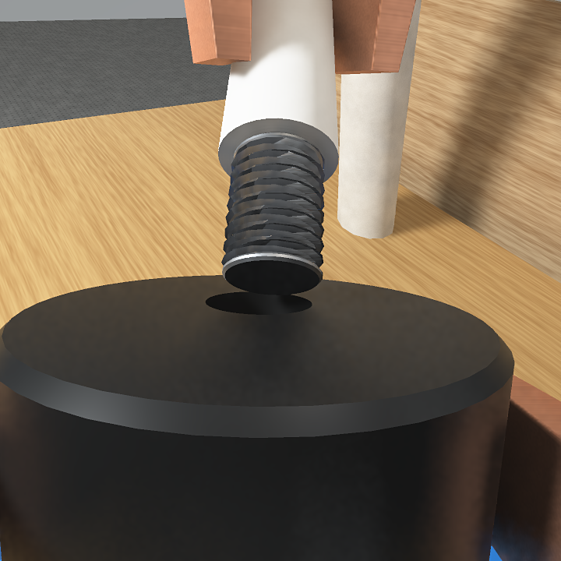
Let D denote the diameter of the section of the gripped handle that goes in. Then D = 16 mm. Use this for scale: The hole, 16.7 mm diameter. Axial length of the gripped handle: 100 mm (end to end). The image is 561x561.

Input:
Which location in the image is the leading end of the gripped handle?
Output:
[272, 279]
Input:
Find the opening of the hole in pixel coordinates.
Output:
[259, 301]
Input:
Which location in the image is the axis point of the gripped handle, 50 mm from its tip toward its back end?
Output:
[284, 41]
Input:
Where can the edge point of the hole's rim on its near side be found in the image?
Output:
[257, 314]
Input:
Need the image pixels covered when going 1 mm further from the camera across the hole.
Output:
1.4
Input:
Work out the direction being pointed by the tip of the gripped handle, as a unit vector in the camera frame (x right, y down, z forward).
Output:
[-0.04, 0.93, -0.36]
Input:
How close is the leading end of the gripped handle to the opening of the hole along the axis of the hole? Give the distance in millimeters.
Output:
3.8 mm
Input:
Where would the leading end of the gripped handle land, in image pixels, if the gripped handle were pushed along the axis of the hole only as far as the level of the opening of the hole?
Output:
[271, 303]
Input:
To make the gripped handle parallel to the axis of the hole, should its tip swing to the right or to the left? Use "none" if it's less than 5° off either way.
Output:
none
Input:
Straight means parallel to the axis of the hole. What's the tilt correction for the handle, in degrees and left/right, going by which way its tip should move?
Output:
2° right
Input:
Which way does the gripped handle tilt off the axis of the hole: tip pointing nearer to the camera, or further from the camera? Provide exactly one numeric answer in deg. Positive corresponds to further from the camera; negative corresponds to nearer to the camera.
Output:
-31
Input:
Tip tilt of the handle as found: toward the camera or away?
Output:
As found, the tip is tilted 31° toward the camera.
